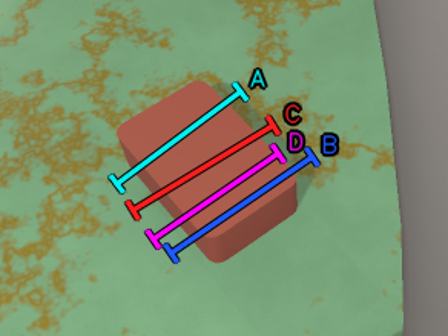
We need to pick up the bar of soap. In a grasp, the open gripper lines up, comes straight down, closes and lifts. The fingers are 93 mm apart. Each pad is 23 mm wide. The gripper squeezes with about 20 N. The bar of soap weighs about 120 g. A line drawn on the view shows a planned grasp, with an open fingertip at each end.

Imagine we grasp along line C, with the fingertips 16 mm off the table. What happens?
It's held firmly, and lifts cleanly.
